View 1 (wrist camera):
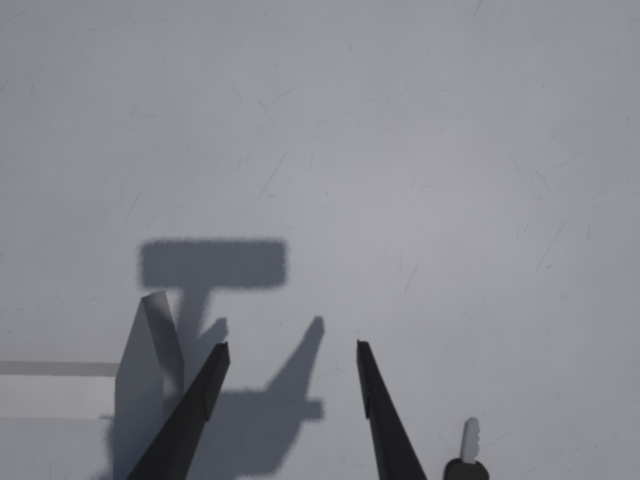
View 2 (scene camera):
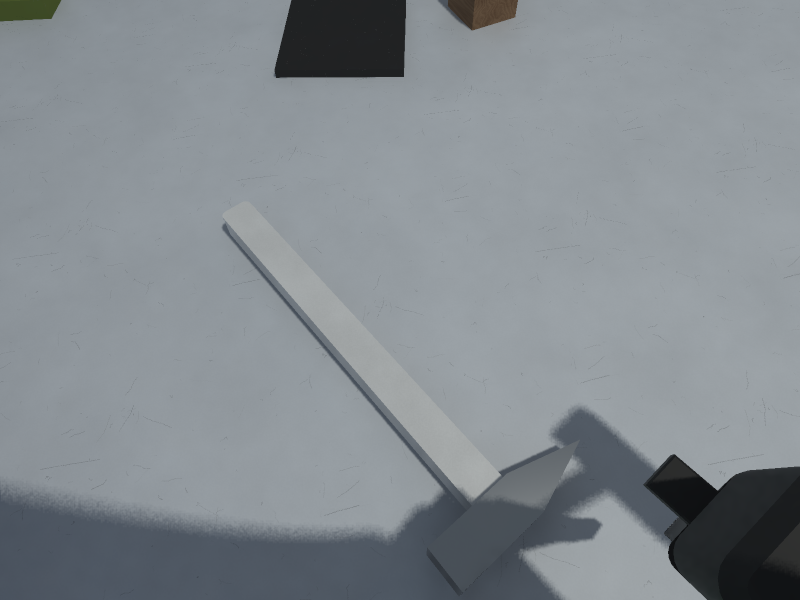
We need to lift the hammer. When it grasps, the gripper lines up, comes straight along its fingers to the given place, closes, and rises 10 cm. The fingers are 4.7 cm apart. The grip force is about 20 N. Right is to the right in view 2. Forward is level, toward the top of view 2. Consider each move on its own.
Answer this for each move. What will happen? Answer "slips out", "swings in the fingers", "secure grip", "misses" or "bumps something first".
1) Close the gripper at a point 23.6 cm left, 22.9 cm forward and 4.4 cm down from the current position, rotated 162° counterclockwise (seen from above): bumps something first
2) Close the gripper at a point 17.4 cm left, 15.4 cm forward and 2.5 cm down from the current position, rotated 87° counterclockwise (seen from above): misses
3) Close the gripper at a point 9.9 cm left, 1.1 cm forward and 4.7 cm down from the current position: secure grip
